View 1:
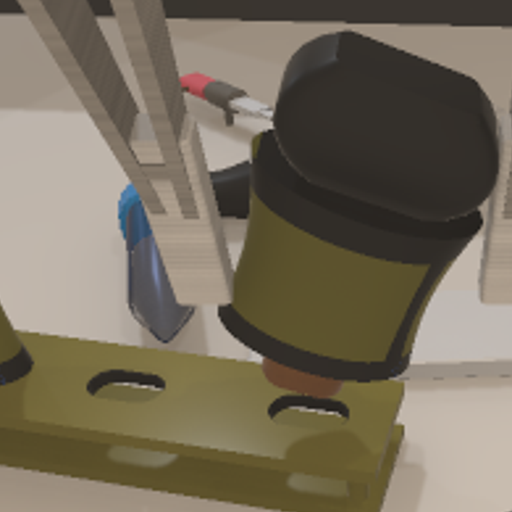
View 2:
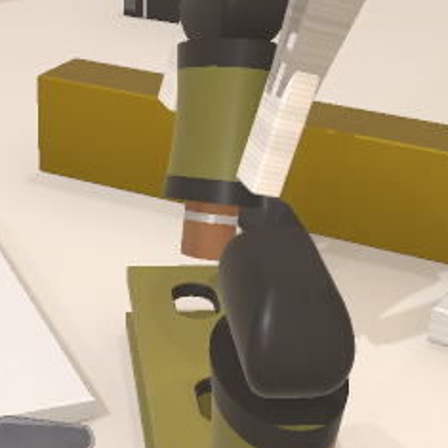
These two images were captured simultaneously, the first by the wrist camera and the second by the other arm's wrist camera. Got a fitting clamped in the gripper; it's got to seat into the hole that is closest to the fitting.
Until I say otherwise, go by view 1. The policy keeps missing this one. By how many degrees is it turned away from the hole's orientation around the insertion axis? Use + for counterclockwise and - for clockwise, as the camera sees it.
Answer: 11°

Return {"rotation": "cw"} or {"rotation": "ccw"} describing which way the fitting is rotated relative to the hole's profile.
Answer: {"rotation": "ccw"}

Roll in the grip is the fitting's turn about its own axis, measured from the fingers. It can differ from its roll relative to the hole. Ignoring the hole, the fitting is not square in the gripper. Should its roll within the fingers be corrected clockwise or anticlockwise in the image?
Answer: Anticlockwise

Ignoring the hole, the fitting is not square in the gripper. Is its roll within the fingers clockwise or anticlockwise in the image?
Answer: Clockwise

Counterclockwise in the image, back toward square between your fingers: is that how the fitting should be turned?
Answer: Yes

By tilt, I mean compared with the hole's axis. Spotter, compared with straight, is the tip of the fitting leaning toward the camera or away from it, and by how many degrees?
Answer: Away from the camera, 14°

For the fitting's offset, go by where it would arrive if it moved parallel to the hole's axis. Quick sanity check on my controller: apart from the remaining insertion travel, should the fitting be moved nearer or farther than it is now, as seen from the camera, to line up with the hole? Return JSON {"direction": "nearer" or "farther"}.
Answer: {"direction": "farther"}

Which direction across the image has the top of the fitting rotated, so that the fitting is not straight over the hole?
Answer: Right

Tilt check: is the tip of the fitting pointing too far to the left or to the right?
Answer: left
